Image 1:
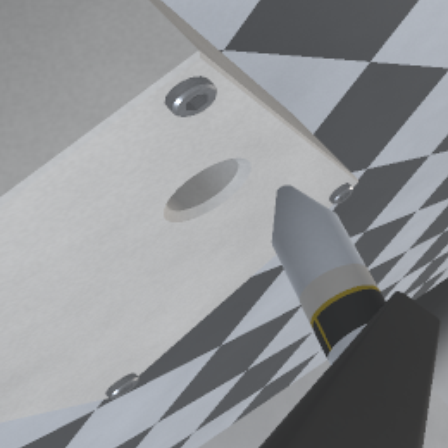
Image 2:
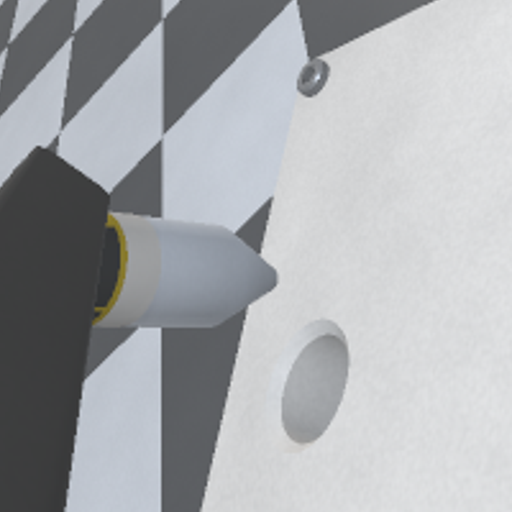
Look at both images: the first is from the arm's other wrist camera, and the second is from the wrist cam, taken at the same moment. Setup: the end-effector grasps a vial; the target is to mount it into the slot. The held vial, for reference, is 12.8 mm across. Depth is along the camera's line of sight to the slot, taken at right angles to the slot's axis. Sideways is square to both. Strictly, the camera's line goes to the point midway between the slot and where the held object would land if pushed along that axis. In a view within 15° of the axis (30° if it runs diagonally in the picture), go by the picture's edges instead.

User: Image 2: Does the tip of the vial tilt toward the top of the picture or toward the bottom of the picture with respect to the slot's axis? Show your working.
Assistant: Tip at [269, 279]
20 mm back along its center line: [160, 272]
If it were straight, that would be at [150, 223]
The difference has a component of 40.9 px toward the bottom of the picture
At about 8.42 px/mm, that's 40.9 / 8.42 = 4.9 mm
Its tail end leans asin(4.9 / 20) = 14° that way, so its tip points toward the top of the picture
Answer: Up
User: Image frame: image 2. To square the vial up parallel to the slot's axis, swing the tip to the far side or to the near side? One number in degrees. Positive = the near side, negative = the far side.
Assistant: 17
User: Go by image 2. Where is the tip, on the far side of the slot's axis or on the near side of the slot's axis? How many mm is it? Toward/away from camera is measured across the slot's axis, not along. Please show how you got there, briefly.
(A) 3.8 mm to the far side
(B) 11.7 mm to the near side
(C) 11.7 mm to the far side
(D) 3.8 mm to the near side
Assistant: Image 2: tip at [269, 279], slot at [305, 383]
Image 1: tip at [284, 190], slot at [209, 190]
Let g be the gap along the axis, d the offset away from image 2's camera, and s the offset downward in image 2
s ≈ -10.0 mm
In image 2 it looks 9.8 mm out along the axis: 0.81 g + 0.58 d + 0.03 s = 9.8
In image 1 it looks 9.9 mm across the axis (right is positive): 0.99 d + 0.17 s = 9.9
Solving: g = 4.1 mm, d = 11.7 mm
Answer: C
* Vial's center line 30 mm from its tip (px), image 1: [344, 304]
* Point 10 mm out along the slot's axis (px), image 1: [246, 228]
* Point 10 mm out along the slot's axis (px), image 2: [244, 358]
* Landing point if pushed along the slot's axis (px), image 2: [291, 289]
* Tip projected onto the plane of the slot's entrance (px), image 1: [271, 176]
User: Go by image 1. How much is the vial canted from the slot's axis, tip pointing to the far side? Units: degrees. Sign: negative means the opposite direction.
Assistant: 18
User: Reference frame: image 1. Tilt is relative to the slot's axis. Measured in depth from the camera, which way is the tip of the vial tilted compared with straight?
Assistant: Away from the camera
